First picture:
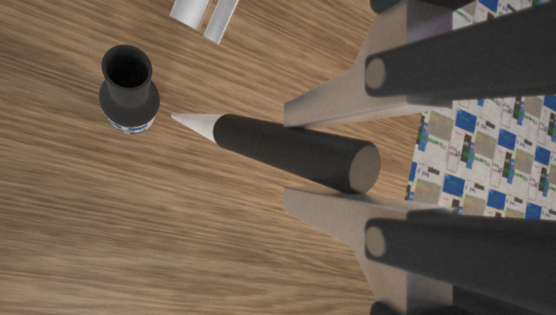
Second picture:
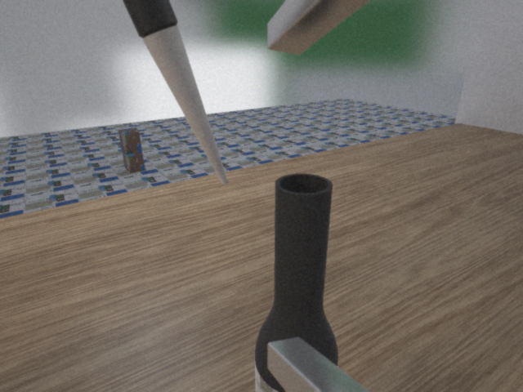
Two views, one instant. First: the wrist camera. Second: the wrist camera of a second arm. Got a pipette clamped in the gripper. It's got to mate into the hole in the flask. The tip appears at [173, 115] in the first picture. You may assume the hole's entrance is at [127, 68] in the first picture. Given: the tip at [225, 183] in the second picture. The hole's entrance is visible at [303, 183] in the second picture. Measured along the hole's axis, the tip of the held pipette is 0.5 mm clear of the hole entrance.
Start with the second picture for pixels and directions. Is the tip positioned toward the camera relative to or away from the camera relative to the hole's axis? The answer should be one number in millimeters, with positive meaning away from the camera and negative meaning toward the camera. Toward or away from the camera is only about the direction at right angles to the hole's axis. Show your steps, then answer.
The second picture: tip at [225, 183], hole at [303, 183]
The first picture: tip at [173, 115], hole at [127, 68]
Let g be the gap along the axis, d the offset away from the second picture's camera, and s the offset to the right in the second picture
s ≈ -29.7 mm
In the second picture it looks -1.1 mm out along the axis: 0.93 g + 0.37 d + 0.05 s = -1.1
In the first picture it looks 18.7 mm across the axis (right is positive): -0.79 d - 0.62 s = 18.7
Solving: g = 0.6 mm, d = -0.4 mm
Final answer: -0.4
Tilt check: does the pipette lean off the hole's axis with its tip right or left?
Right
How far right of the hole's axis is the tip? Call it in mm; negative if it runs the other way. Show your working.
Tip at [225, 183], hole at [303, 183]
Gap along the axis ≈ 0.5 mm
Pushed straight in, it lands at [225, 184]
Its miss has a component of 78.1 px left
Scale that way ≈ 2.63 px/mm
Offset = 78.1 / 2.63 = 29.7 mm
Final answer: -29.7
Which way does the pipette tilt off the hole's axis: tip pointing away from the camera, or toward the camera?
Away
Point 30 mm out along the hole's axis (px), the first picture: [125, 48]
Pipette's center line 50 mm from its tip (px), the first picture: [221, 129]
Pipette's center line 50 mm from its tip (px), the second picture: [166, 47]
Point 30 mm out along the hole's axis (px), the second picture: [307, 102]
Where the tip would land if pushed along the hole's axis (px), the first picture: [173, 115]
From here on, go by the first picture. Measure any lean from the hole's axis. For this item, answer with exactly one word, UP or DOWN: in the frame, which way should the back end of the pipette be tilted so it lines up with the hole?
UP
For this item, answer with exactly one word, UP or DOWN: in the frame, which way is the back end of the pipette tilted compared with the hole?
DOWN
